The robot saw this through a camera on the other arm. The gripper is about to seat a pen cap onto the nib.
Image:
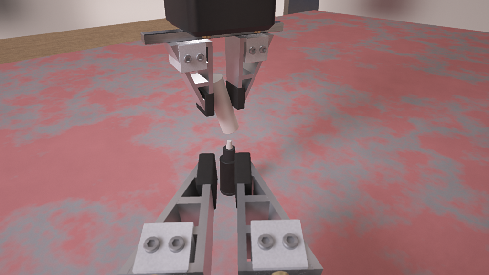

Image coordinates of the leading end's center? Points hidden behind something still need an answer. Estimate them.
(230, 128)
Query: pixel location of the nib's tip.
(229, 140)
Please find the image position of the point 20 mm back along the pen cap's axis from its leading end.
(223, 108)
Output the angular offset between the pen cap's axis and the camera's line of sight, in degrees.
55°
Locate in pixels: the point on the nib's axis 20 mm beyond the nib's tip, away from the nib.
(229, 119)
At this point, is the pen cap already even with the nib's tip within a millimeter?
no
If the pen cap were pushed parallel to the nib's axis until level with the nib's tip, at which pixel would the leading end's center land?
(230, 140)
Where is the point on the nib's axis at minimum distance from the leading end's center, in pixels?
(229, 129)
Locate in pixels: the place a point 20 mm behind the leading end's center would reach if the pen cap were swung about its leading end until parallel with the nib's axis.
(230, 105)
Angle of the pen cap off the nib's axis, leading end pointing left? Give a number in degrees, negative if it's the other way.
-16
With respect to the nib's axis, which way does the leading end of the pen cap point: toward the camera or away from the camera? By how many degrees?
away, 7°
